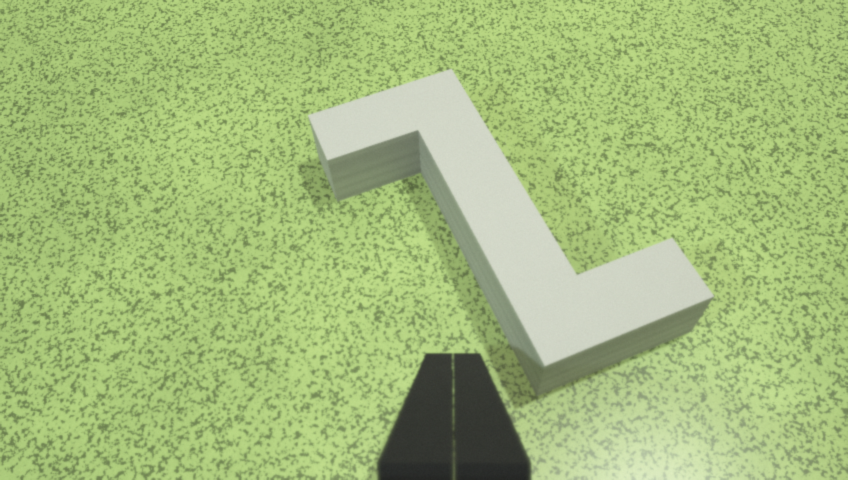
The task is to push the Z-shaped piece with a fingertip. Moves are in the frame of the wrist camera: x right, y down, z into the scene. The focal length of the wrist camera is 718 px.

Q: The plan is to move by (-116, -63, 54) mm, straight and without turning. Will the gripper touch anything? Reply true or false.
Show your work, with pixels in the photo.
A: Path of the gripper's tip: (453, 361) to (82, 134)
Height above the table: 16 mm to 9 mm
Nothing is in the way.
Answer: false
